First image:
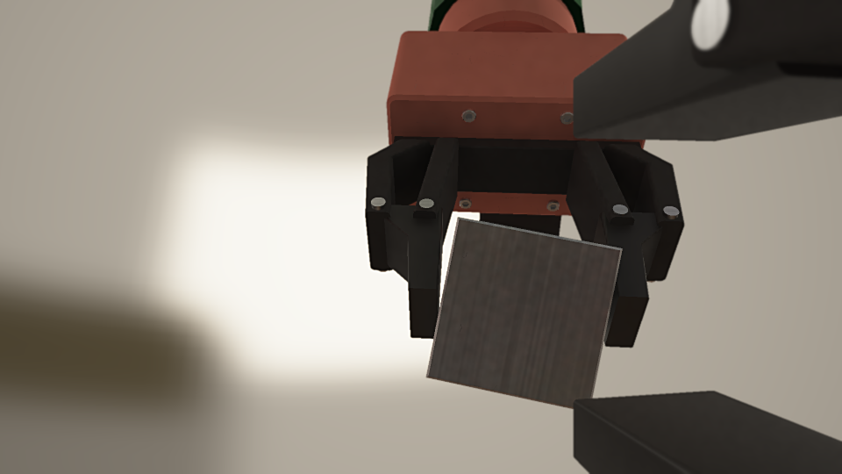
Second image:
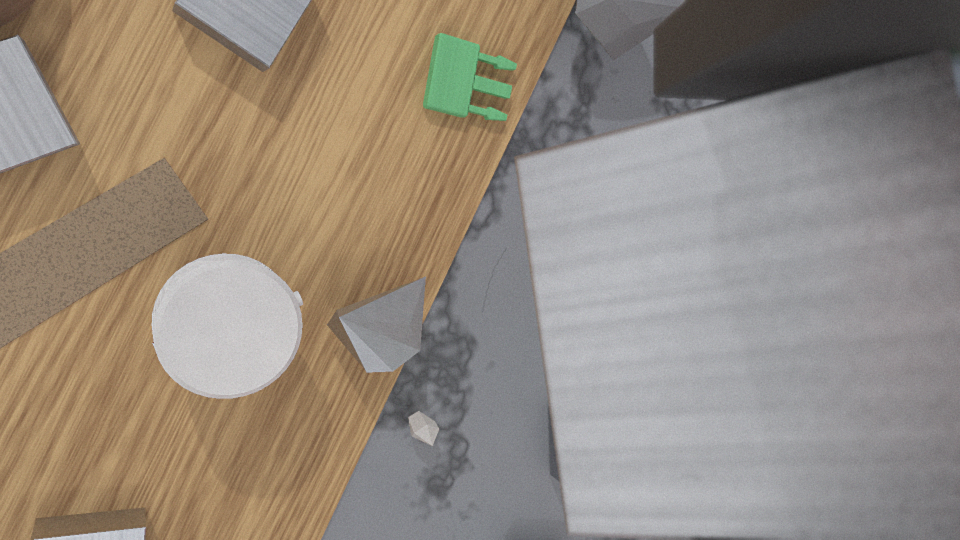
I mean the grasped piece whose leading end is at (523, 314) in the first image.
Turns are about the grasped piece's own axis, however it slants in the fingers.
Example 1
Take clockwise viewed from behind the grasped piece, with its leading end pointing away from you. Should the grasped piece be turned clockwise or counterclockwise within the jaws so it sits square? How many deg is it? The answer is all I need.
Clockwise, 9°
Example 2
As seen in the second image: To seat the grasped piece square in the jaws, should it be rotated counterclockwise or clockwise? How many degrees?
Clockwise, 9°
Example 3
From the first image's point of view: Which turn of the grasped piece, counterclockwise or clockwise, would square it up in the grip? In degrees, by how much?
Counterclockwise, 9°
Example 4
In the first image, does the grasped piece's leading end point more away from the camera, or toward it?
Toward
